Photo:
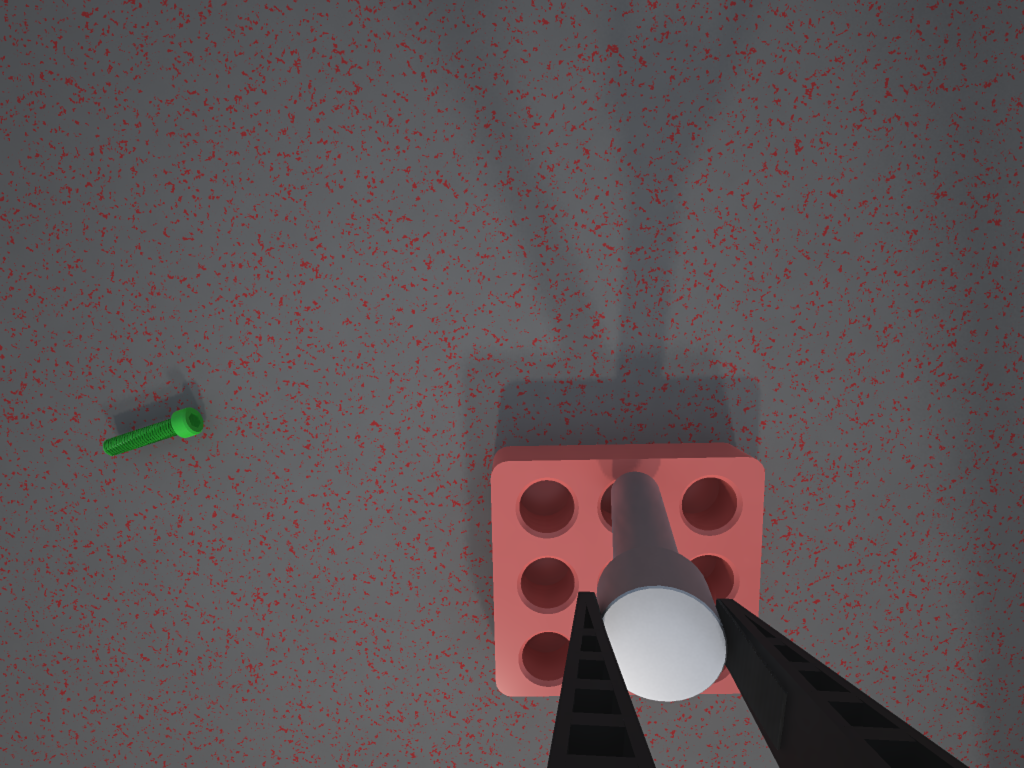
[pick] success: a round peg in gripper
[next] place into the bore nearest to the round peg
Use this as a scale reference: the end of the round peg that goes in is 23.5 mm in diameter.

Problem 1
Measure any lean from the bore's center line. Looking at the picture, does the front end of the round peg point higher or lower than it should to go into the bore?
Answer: higher
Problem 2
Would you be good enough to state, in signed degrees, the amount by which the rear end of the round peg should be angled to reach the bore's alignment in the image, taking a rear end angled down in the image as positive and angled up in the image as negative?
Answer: -1.9°
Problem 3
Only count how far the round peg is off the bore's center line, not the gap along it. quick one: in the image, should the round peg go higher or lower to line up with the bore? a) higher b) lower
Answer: b
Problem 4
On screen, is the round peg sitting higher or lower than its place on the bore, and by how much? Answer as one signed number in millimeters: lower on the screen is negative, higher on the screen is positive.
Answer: +10.0 mm
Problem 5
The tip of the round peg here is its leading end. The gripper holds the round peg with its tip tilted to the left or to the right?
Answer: The tip is tilted to the right.
